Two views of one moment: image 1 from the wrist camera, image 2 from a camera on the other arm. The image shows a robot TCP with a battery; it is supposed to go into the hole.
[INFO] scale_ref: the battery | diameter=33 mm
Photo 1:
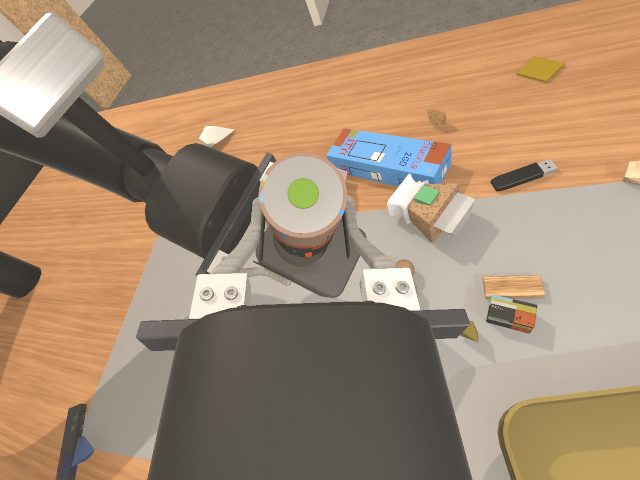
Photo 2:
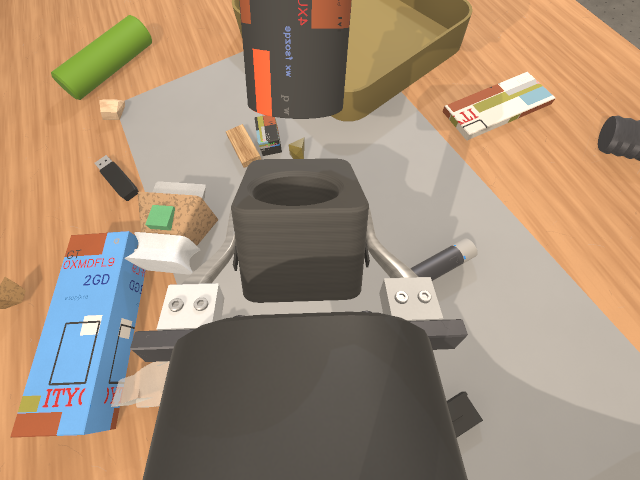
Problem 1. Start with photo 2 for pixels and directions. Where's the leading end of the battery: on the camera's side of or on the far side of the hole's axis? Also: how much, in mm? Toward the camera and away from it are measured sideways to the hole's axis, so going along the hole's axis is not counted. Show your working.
Leading end at (295, 105), hole at (295, 186)
Gap along the axis ≈ 30.5 mm
Pushed straight in, it lands at (298, 188)
Its miss has a component of 2.1 px towards the camera
Scale that way ≈ 0.91 px/mm
Offset = 2.1 / 0.91 = 2.3 mm
=> 2.3 mm to the camera's side
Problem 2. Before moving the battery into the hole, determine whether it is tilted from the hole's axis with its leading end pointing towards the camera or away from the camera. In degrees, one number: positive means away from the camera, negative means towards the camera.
6
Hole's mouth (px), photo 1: (303, 236)
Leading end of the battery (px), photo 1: (304, 227)
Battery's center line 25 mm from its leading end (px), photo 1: (303, 217)
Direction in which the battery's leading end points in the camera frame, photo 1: [-0.04, 0.17, 0.98]
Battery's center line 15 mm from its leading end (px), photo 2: (295, 57)
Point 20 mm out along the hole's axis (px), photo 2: (294, 135)
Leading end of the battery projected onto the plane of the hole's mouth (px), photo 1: (299, 236)
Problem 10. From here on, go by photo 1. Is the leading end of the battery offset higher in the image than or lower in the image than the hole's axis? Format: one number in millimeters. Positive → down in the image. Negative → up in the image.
-0.3
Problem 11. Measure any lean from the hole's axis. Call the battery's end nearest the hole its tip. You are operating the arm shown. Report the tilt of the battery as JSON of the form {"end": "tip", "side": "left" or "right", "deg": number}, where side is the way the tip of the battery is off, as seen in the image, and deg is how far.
{"end": "tip", "side": "right", "deg": 6}
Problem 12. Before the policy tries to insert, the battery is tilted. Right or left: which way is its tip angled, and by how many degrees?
Right, 6 degrees
